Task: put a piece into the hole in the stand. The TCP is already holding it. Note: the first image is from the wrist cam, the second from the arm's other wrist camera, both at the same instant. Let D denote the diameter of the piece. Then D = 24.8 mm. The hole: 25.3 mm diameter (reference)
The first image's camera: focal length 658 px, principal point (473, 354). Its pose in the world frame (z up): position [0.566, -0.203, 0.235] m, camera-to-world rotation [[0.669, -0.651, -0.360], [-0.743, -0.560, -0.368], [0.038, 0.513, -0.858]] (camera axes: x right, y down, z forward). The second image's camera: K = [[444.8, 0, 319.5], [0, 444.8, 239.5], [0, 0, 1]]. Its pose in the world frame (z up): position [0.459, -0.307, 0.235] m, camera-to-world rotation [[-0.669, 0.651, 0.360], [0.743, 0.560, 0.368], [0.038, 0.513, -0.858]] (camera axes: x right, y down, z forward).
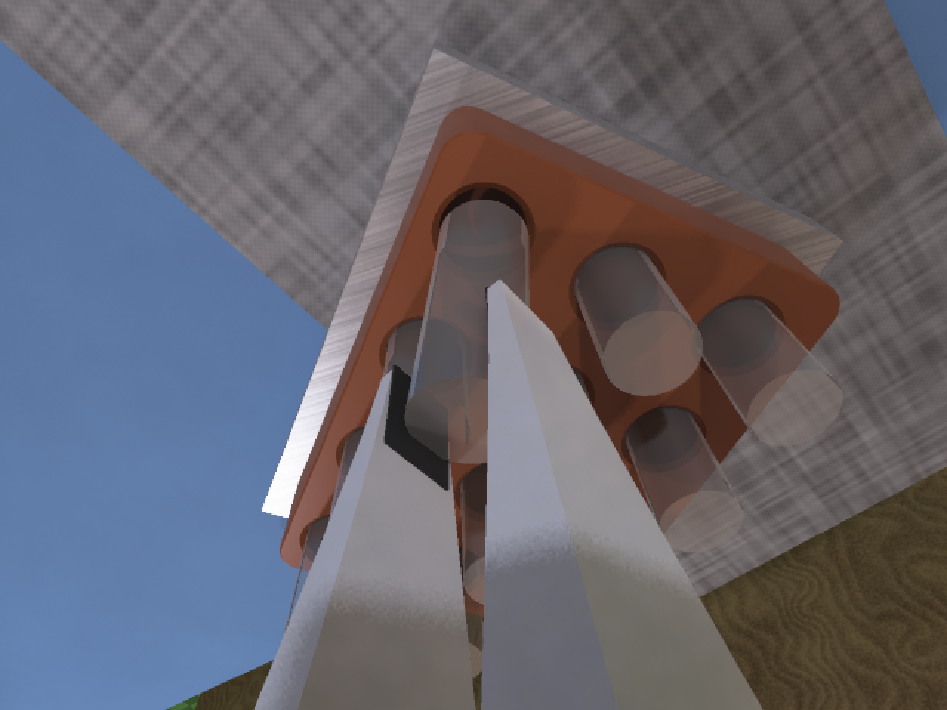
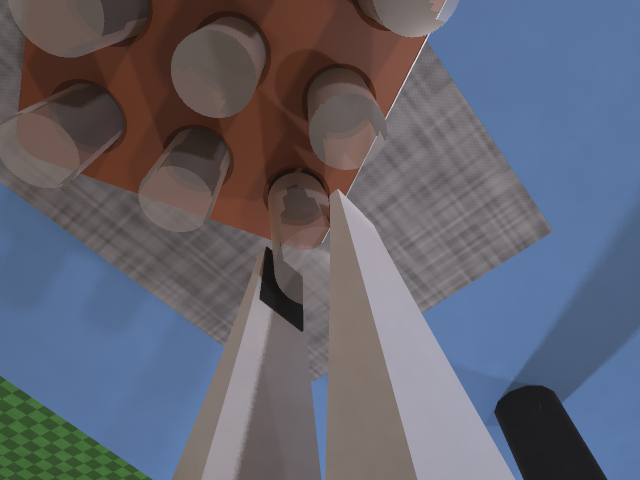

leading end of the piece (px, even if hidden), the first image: (484, 238)
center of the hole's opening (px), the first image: (483, 233)
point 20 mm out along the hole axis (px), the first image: (487, 261)
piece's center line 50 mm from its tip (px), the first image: (473, 355)
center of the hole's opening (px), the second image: (296, 196)
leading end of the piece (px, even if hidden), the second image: (296, 200)
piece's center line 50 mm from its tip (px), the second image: (309, 242)
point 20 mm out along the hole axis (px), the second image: (296, 218)
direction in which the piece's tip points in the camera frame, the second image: [-0.13, -0.35, 0.93]
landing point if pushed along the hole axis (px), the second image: (296, 196)
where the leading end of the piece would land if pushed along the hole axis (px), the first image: (483, 233)
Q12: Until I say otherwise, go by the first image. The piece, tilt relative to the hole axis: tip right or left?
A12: right
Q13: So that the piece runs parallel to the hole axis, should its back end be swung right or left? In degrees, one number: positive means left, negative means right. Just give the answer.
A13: -6.9
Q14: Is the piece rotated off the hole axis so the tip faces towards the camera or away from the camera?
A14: towards
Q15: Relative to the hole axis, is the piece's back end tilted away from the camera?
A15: yes
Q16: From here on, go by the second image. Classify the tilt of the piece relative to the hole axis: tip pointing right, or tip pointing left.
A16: left
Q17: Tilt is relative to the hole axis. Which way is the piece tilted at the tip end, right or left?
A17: Left
